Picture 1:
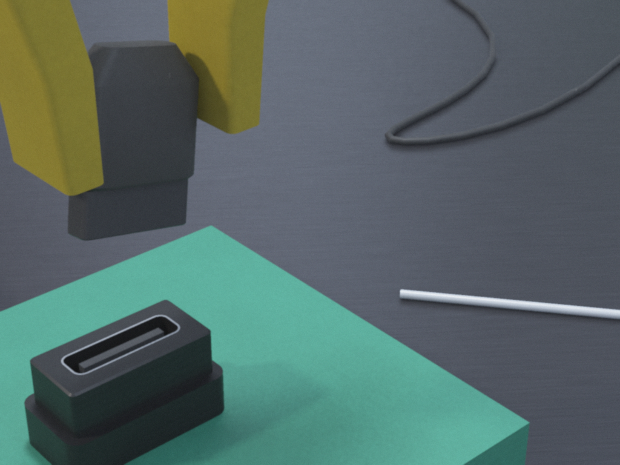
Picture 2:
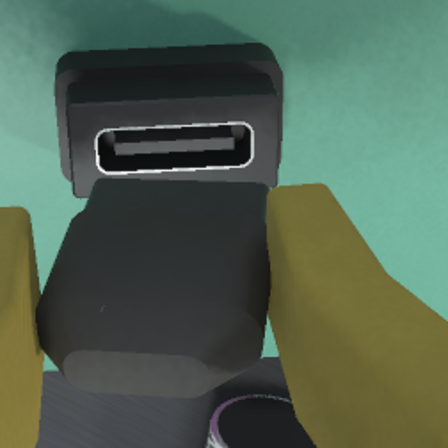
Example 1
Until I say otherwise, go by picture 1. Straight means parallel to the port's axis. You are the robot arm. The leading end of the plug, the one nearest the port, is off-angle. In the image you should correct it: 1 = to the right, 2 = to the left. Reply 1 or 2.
1
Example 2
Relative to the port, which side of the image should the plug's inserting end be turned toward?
Right
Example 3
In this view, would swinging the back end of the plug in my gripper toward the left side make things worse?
No
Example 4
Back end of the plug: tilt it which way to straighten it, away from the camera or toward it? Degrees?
Toward the camera, 13°
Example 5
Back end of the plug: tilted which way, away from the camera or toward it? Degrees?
Away from the camera, 13°
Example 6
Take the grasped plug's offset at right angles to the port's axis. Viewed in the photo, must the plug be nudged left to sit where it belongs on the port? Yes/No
Yes
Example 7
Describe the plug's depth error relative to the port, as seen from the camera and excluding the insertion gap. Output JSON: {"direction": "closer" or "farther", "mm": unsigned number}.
{"direction": "closer", "mm": 3}
